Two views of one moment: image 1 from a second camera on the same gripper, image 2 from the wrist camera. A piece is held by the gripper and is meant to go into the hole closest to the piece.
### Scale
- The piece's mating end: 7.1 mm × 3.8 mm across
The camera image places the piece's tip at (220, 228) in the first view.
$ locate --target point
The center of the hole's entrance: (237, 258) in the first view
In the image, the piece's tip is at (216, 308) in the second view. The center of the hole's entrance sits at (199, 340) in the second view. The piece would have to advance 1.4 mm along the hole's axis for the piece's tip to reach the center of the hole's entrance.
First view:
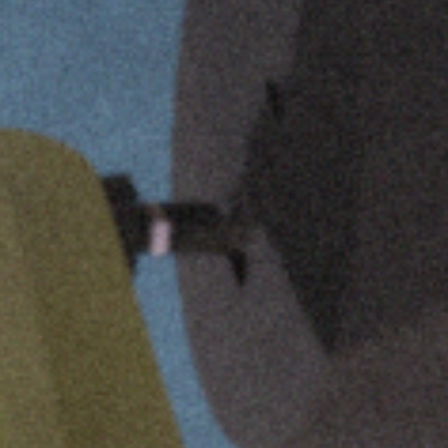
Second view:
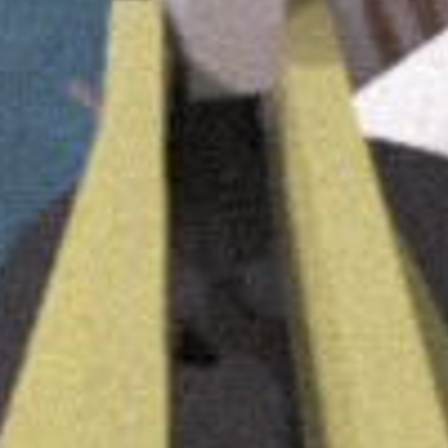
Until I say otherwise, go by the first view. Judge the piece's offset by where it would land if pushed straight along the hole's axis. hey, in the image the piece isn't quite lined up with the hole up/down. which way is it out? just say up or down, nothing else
up
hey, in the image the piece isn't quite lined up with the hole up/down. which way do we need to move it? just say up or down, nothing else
down
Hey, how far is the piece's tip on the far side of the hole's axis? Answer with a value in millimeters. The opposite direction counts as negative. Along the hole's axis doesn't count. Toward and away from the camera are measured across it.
2
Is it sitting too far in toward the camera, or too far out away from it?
Too far out away from it
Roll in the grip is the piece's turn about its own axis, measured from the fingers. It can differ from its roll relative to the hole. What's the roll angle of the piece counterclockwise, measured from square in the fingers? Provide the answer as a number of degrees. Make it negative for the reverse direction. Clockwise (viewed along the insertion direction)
10
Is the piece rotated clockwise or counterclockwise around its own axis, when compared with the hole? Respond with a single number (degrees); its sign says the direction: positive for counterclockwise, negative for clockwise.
16
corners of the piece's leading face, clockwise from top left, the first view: (215, 202), (230, 224), (227, 255), (211, 232)
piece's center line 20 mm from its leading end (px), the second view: (215, 154)
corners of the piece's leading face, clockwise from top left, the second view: (192, 289), (226, 284), (241, 327), (206, 332)
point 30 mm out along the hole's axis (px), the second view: (195, 100)
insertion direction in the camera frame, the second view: [0.02, 0.89, 0.46]
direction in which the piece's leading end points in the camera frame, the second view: [0.02, 0.89, 0.46]
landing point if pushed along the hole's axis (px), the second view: (216, 318)
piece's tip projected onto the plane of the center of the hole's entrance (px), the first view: (232, 228)
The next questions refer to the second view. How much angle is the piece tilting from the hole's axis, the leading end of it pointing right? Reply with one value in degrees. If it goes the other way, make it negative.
0
